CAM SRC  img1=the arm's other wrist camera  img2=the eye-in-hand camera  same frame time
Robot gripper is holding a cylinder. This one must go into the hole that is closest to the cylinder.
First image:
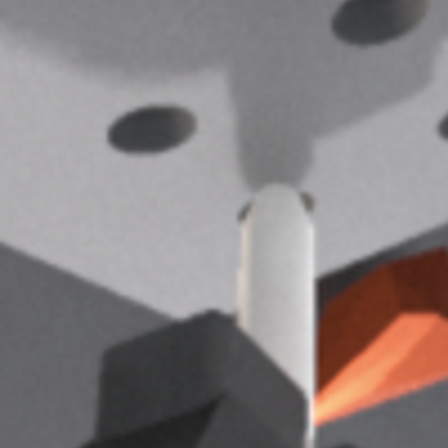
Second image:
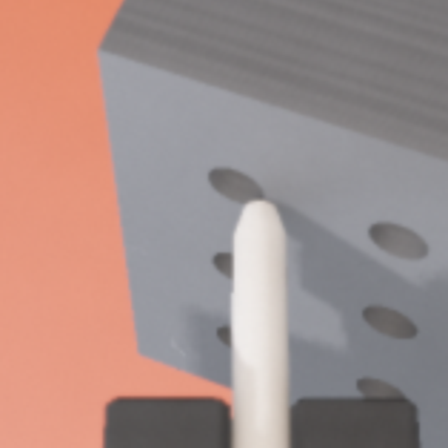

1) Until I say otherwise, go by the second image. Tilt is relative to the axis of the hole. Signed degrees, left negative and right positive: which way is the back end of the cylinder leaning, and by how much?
+19.6°

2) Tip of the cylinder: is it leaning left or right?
Left.

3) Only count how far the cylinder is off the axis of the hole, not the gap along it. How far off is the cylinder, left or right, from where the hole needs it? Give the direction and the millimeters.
2.5 mm right

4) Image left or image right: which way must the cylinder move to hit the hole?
Image left

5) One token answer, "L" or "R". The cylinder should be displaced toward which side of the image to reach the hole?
L

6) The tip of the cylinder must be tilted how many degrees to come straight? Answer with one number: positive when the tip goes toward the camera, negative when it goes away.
+6.9°

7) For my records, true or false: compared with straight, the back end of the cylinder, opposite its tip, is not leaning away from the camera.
True

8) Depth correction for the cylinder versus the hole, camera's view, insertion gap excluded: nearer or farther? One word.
nearer
